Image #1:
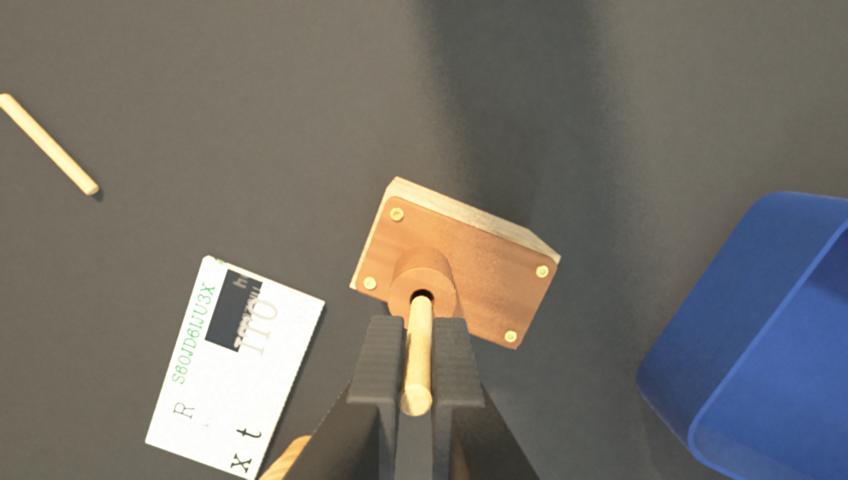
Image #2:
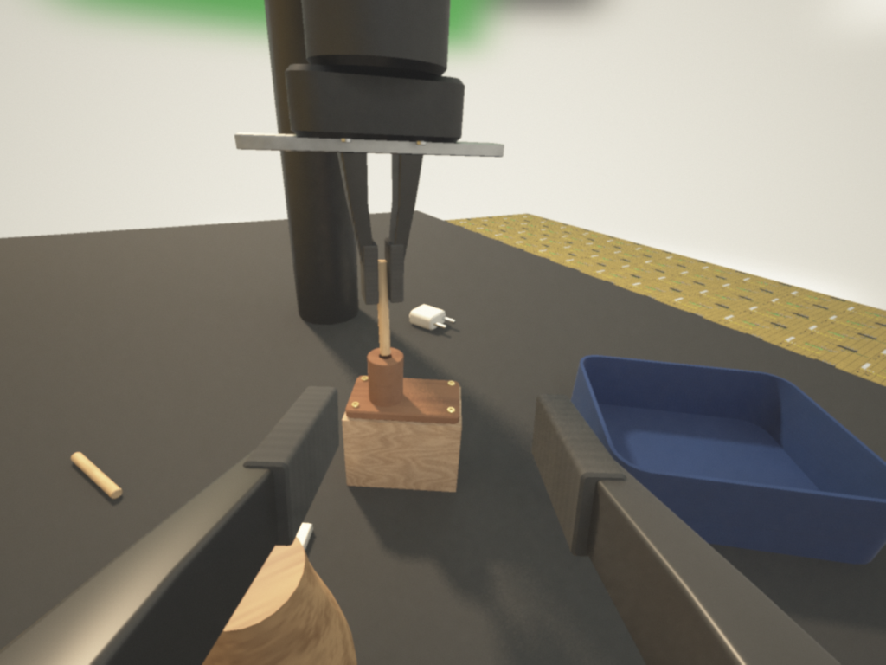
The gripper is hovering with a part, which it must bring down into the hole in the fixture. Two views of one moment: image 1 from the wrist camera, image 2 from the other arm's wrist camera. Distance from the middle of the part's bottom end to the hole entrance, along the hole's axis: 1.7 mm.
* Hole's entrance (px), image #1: [422, 301]
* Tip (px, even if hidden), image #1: [421, 305]
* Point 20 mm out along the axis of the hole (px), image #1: [421, 328]
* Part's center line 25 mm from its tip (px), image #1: [419, 336]
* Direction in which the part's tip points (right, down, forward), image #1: [0.03, -0.17, 0.99]
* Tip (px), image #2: [385, 354]
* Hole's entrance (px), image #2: [385, 355]
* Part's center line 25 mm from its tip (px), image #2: [383, 314]
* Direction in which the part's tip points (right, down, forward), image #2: [-0.01, 0.92, 0.39]
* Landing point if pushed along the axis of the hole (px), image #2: [385, 356]
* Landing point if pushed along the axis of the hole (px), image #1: [421, 303]

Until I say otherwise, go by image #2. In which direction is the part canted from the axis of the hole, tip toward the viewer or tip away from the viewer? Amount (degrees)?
3.5 degrees toward

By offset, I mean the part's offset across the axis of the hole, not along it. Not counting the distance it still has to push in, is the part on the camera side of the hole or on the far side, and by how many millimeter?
On the camera side, 0.8 mm.

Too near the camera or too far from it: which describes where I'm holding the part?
Too near the camera.

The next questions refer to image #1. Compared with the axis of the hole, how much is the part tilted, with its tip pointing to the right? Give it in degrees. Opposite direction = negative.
0.9
